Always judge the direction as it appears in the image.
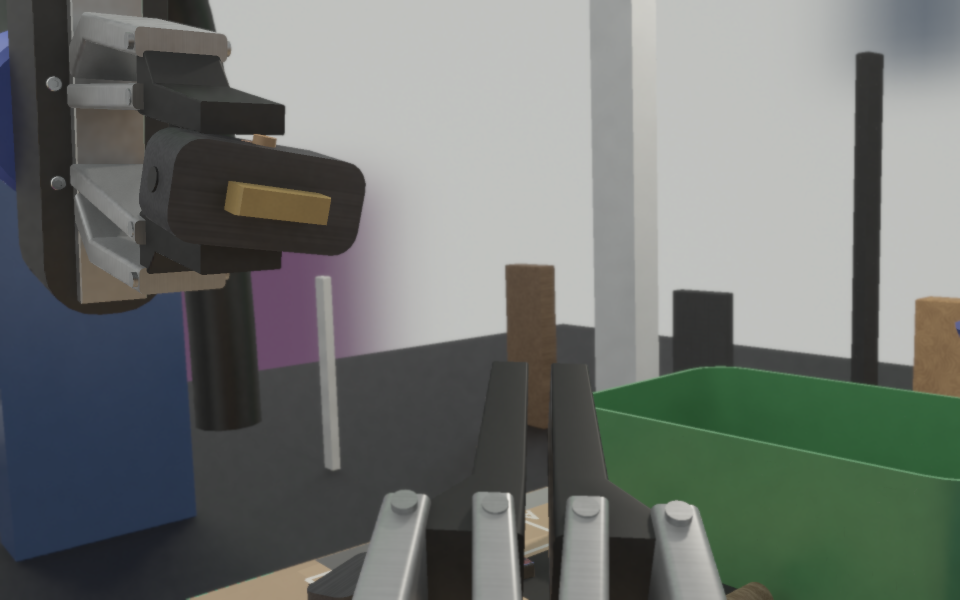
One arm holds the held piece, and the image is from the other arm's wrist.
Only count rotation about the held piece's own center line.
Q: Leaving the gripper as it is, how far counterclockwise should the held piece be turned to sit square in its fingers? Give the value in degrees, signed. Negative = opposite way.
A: 8
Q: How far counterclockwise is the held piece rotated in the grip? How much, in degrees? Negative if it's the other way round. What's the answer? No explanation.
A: -8
